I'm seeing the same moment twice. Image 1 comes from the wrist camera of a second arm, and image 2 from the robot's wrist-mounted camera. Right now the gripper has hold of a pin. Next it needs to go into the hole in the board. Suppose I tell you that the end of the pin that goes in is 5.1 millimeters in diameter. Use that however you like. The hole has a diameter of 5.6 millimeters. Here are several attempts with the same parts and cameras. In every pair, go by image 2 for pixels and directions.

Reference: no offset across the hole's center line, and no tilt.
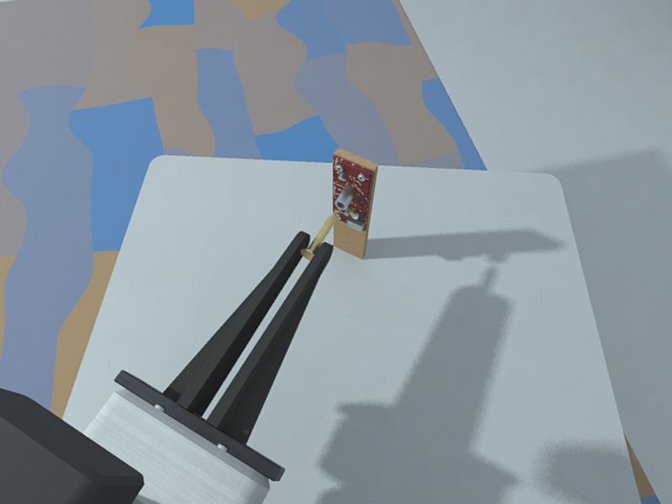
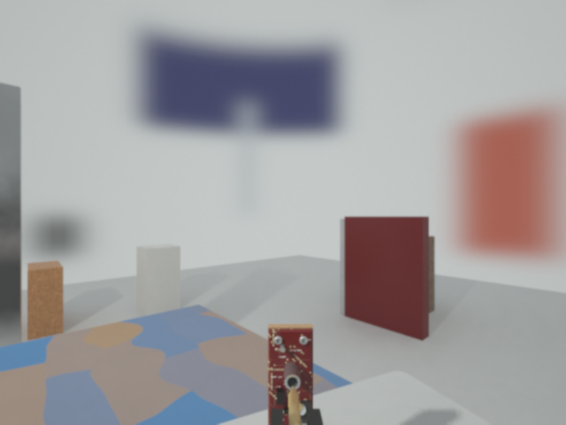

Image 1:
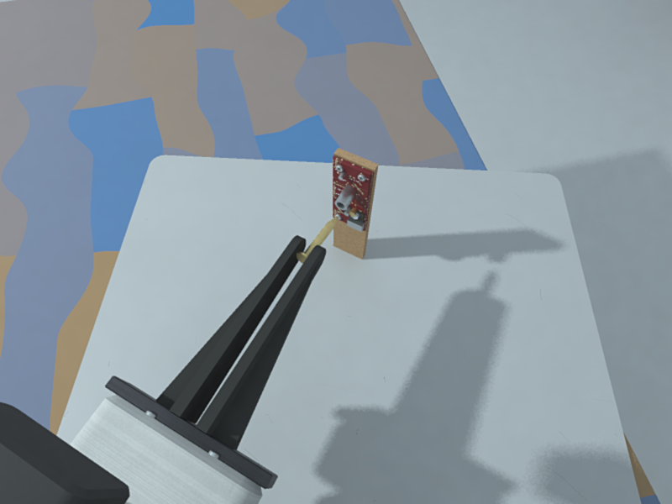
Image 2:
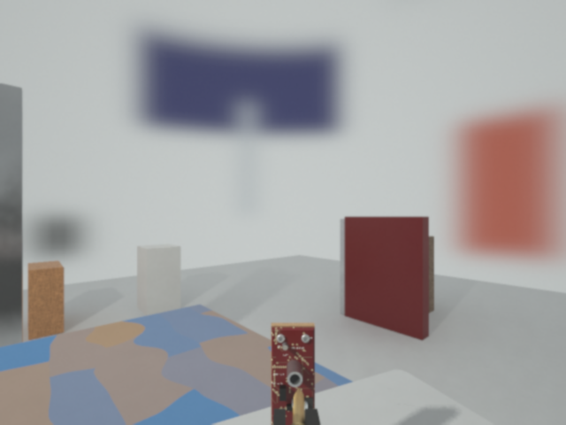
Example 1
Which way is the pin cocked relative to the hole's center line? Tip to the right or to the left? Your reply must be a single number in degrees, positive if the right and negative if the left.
4
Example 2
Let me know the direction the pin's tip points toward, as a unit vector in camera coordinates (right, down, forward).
[0.07, 0.04, 1.00]

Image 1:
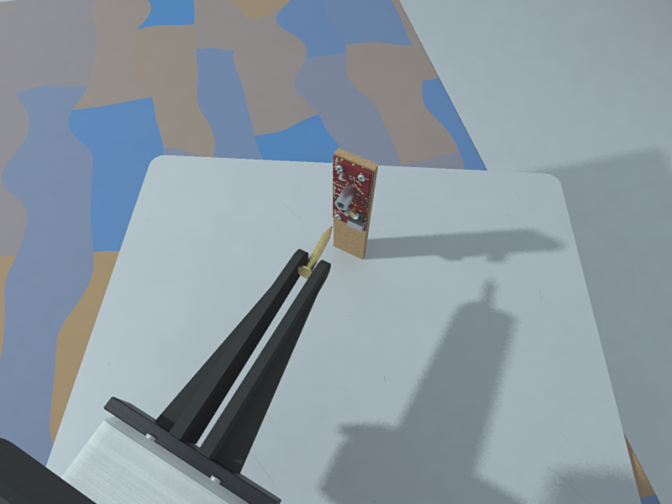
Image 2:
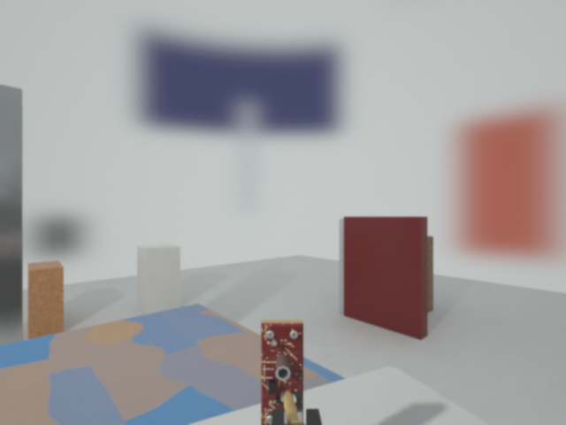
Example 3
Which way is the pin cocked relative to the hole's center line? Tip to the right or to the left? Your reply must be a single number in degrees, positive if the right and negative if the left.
-5
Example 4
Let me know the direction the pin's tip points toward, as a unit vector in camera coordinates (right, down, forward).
[-0.08, 0.09, 0.99]
